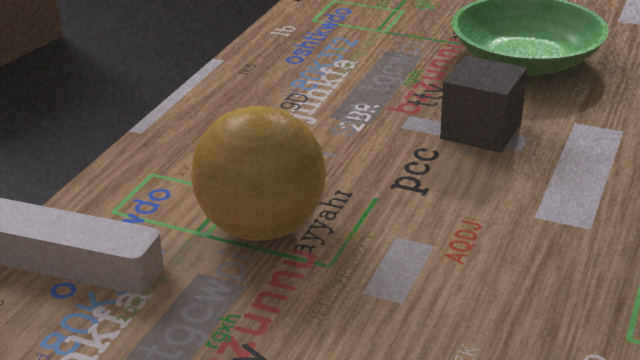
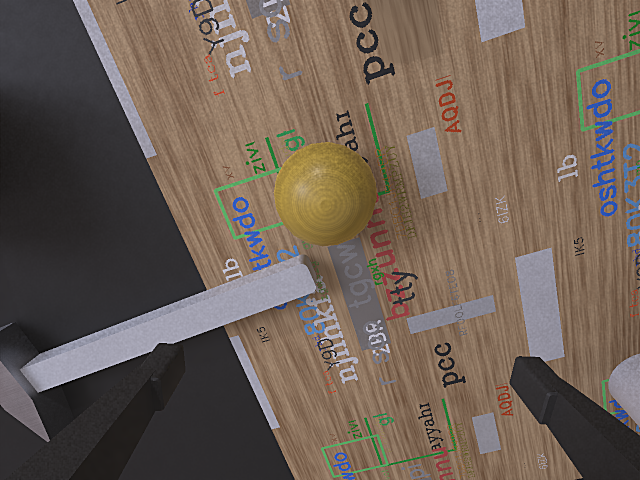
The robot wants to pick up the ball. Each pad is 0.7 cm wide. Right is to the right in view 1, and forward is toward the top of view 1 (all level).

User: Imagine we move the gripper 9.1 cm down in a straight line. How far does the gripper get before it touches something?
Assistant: All the way
